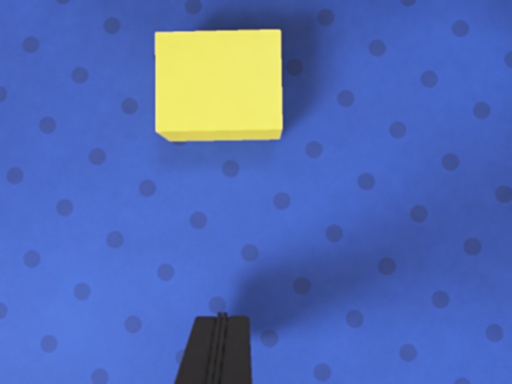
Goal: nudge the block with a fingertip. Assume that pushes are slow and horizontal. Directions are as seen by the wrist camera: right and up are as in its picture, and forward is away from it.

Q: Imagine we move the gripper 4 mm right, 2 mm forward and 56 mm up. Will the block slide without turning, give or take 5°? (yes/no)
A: no

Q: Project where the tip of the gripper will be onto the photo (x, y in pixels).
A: (238, 114)

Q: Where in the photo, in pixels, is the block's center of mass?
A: (221, 89)
